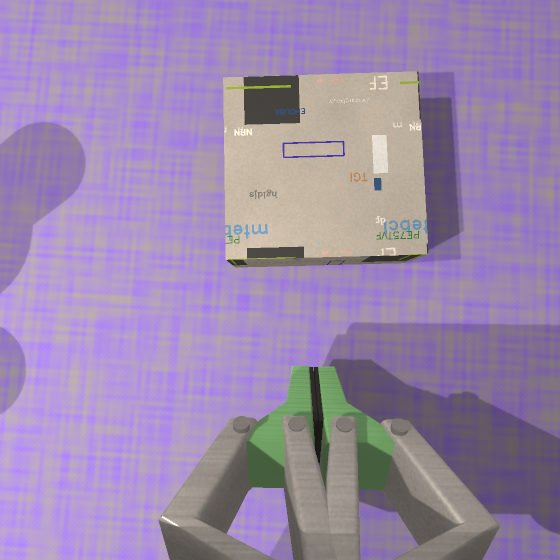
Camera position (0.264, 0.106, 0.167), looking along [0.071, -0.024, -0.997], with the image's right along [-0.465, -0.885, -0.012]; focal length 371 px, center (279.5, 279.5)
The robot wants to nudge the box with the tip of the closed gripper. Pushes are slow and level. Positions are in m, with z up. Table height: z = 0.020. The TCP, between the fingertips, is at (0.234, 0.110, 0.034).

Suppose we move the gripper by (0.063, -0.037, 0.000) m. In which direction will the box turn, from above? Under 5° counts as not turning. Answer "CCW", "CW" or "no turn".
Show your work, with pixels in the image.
The push goes from (312, 388) to (320, 184).
In the image, it goes mostly up.
The center of mass is at (320, 176).
The push's line passes through the center of mass.
Pushing up, through the center of mass, slides it with almost no turn.
Answer: no turn
